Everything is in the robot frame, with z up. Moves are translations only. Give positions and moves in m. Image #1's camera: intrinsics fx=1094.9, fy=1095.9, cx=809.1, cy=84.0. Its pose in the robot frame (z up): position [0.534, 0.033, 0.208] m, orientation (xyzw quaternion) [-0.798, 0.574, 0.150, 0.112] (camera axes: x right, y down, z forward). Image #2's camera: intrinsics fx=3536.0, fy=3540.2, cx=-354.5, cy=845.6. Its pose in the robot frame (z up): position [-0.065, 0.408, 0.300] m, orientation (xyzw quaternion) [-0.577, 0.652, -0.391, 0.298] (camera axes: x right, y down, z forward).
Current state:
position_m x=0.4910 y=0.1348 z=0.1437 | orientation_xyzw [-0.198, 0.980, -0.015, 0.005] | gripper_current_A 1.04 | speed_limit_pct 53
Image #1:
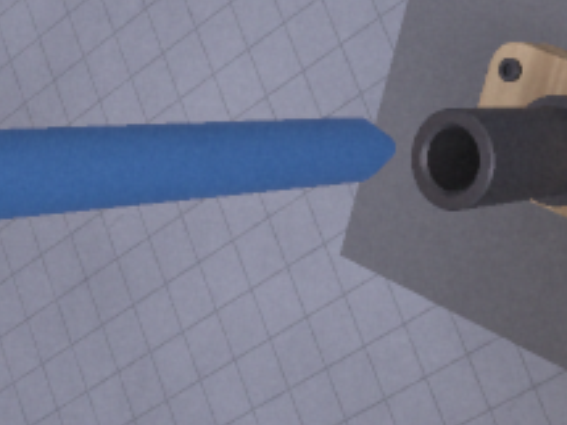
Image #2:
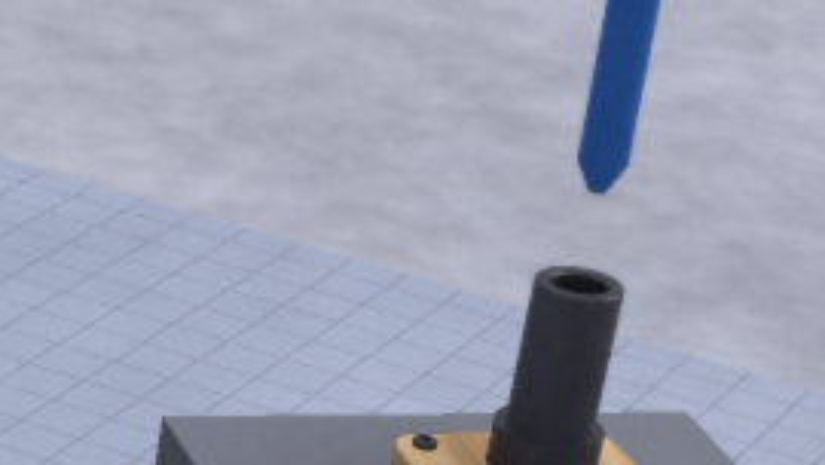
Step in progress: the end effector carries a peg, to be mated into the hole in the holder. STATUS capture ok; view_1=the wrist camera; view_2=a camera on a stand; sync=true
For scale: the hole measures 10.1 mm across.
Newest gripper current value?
1.04 A

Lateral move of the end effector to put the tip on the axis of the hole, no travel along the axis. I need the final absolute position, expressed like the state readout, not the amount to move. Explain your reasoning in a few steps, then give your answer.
Now at x=0.4910 y=0.1348 z=0.1437
Move by x=-0.0032 y=0.0012 z=0.0000
x: 0.4910 - 0.0032 = 0.4878
y: 0.1348 + 0.0012 = 0.1360
z: 0.1437 + 0.0000 = 0.1437
Answer: x=0.4878 y=0.1360 z=0.1437
